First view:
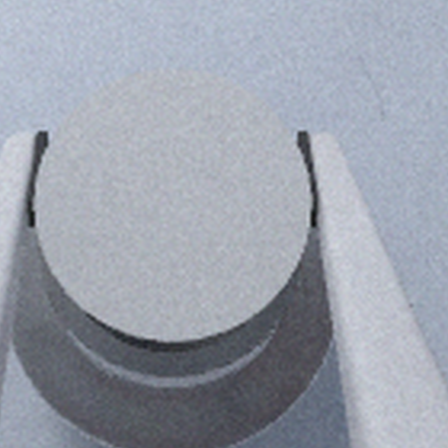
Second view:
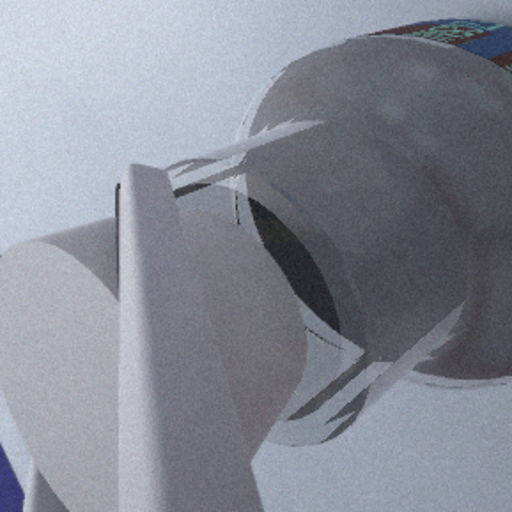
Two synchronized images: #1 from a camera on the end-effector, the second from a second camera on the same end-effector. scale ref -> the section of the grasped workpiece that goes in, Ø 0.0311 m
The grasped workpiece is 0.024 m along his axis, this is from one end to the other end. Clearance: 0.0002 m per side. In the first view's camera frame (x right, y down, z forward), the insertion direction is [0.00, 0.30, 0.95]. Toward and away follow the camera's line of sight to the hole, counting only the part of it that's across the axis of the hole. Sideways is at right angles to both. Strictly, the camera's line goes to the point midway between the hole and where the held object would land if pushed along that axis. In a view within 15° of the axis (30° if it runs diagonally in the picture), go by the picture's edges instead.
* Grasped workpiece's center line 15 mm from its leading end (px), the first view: (172, 215)
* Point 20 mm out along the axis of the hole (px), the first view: (171, 210)
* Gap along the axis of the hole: 2.4 mm
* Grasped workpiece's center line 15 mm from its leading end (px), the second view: (133, 354)
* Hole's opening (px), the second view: (227, 299)
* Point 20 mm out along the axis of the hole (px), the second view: (115, 363)
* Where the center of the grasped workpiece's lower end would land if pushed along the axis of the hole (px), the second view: (227, 299)
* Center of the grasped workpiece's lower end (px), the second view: (216, 306)

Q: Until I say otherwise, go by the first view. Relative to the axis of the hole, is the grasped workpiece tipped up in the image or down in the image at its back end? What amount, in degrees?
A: 0 degrees
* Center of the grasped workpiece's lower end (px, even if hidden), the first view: (172, 236)
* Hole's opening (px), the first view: (171, 238)
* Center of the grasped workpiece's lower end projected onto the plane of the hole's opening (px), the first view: (172, 239)
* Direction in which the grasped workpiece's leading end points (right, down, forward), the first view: [0.00, 0.30, 0.96]
